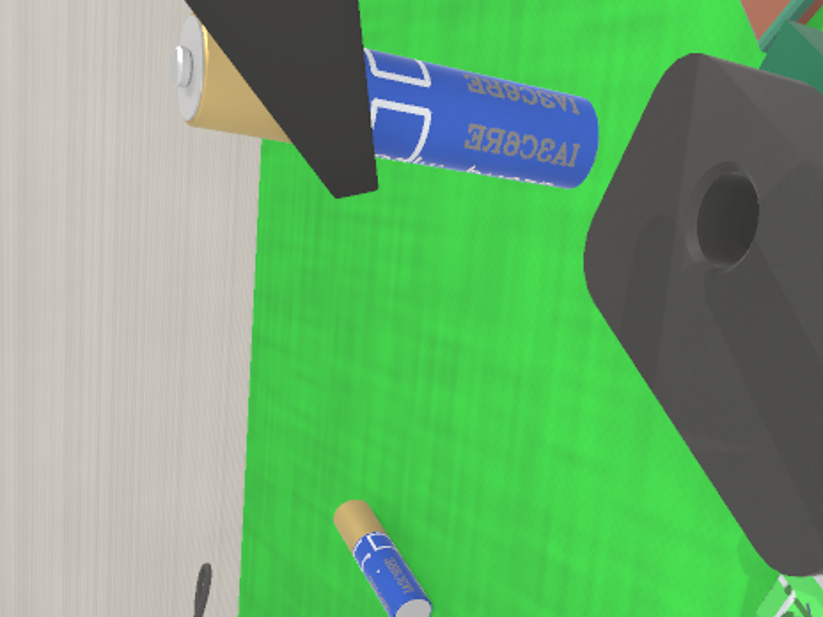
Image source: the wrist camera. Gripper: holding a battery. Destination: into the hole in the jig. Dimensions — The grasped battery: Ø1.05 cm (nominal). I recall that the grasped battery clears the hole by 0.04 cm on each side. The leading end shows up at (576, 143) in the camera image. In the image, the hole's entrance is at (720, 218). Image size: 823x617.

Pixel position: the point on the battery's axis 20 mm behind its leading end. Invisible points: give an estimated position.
(421, 113)
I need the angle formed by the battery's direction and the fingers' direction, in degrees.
59.3
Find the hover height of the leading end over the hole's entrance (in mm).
14.9
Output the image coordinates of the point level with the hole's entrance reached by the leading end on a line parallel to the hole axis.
(673, 163)
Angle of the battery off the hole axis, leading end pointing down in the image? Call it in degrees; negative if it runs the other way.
-0.2
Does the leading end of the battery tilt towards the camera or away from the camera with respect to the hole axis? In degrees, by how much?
1.4 degrees towards
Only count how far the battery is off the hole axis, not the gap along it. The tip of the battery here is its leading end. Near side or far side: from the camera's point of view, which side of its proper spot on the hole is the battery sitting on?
Far side
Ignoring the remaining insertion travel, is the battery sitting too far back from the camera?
Yes.
